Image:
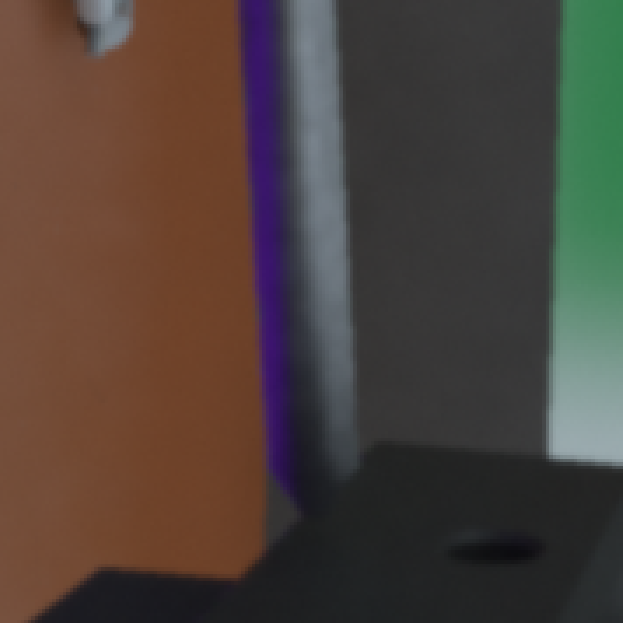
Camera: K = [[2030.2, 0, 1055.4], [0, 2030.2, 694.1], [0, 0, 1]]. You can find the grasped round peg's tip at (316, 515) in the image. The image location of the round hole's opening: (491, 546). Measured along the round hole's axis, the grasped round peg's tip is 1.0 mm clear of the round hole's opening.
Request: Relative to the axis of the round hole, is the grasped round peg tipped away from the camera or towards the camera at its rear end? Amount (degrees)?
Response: Away, 4.8°

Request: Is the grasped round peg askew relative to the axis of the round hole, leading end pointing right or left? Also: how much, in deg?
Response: Right, 2.0°

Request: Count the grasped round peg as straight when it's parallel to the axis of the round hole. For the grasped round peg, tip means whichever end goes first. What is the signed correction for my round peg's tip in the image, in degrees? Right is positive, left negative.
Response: -2.0°

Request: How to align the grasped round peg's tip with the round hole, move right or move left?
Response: Right

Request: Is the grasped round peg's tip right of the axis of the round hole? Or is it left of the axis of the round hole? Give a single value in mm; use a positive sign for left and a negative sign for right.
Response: 8.8

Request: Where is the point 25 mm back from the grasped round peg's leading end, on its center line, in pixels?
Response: (286, 10)

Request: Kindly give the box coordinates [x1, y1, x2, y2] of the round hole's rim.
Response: [446, 532, 537, 561]

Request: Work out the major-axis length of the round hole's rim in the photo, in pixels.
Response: 91 px

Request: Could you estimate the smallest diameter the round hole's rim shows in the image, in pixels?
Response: 29 px

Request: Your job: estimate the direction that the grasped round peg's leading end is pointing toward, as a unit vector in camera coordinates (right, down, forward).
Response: [-0.06, 0.95, 0.31]

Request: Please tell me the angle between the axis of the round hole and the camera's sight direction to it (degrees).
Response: 71.1°

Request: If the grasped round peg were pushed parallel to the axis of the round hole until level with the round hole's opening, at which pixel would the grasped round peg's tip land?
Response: (316, 533)

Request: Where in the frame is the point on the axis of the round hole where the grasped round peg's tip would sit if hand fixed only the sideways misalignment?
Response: (492, 528)
